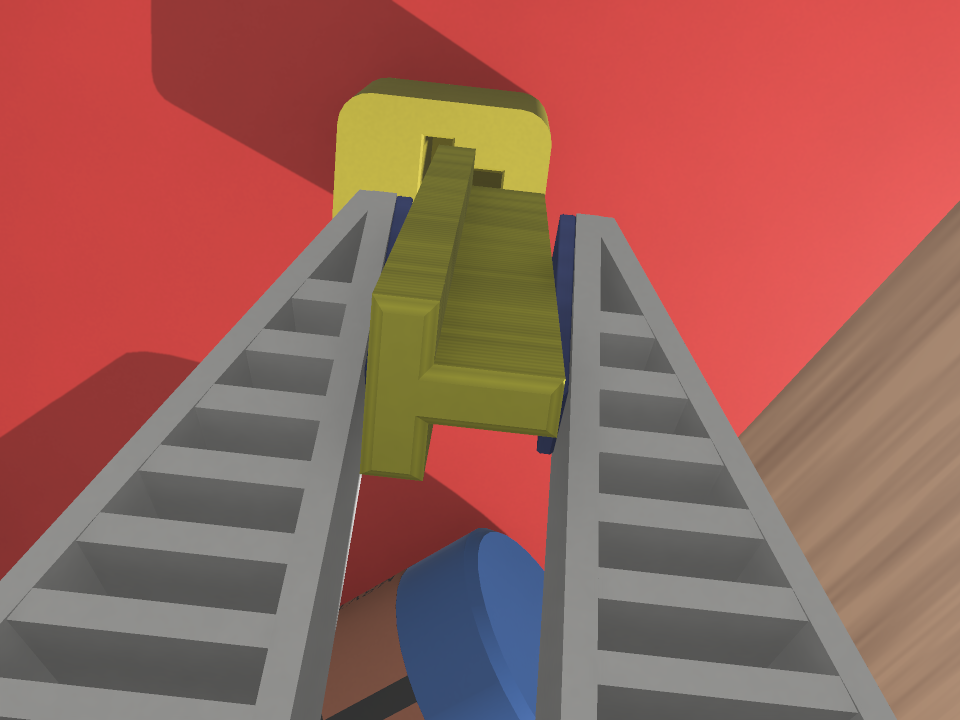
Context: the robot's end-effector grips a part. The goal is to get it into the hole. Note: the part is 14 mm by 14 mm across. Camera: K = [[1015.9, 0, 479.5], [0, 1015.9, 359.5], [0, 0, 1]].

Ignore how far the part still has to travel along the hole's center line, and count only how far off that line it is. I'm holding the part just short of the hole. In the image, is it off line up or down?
up
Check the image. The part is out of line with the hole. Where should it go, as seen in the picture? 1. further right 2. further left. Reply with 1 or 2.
2
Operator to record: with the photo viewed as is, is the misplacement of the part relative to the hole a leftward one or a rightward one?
Rightward
